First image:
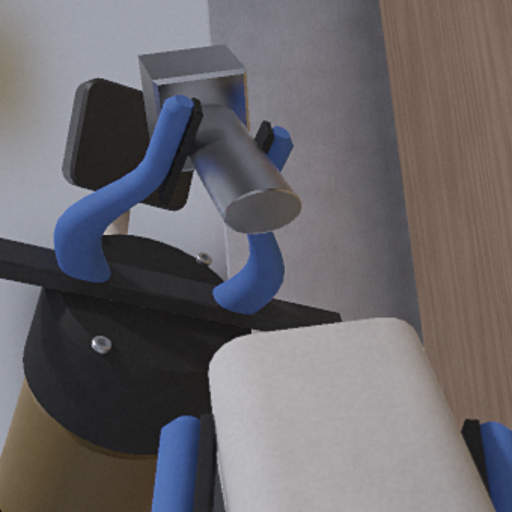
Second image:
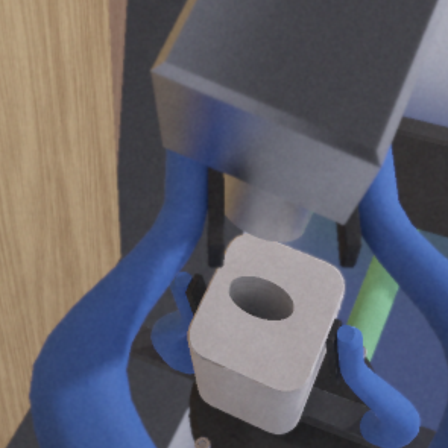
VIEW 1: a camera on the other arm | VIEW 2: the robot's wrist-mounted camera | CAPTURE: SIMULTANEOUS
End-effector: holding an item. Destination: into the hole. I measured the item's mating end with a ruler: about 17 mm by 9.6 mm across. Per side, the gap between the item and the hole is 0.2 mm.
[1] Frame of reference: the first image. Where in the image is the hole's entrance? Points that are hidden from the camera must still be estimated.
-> (329, 398)
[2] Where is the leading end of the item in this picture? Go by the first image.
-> (263, 212)
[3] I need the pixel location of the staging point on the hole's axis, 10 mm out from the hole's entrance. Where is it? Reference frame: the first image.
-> (315, 355)
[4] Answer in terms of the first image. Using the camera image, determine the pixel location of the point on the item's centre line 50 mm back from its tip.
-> (210, 131)
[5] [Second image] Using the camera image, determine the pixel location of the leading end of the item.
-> (262, 213)
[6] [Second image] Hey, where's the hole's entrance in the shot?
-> (260, 298)
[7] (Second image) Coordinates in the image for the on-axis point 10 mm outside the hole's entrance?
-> (261, 284)
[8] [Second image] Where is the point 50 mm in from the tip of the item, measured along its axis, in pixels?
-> (285, 120)
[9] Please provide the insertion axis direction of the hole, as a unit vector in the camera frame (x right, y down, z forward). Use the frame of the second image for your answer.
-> [0.02, 0.49, 0.87]
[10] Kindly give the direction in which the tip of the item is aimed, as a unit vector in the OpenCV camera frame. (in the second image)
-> [-0.02, 0.33, 0.94]
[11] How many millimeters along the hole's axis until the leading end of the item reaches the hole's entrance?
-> 58.3 mm
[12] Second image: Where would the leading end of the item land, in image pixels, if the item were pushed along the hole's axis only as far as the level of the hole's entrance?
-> (258, 310)
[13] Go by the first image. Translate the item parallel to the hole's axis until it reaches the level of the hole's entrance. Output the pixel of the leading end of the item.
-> (324, 412)
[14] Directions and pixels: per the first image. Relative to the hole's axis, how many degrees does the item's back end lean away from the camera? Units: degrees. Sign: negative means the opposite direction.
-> +7
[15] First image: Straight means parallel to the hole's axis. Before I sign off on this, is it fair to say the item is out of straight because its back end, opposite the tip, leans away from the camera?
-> Yes
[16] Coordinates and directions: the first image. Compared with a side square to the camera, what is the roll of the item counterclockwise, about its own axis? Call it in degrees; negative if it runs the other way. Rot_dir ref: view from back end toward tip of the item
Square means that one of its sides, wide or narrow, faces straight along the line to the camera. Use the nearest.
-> +28
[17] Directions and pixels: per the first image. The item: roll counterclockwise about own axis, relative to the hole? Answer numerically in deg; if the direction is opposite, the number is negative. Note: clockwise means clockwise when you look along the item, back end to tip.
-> 0
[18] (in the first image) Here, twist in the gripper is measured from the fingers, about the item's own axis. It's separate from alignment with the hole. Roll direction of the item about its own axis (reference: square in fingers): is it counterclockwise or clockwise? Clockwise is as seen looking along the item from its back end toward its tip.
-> Clockwise
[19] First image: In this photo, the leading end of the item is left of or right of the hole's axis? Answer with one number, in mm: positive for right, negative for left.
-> -1.5
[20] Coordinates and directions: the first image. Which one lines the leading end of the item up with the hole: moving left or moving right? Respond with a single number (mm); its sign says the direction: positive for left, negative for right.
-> -1.5
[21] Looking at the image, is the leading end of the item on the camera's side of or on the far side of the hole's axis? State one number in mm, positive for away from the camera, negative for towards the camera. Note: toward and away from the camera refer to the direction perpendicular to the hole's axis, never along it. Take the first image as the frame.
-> +3.0
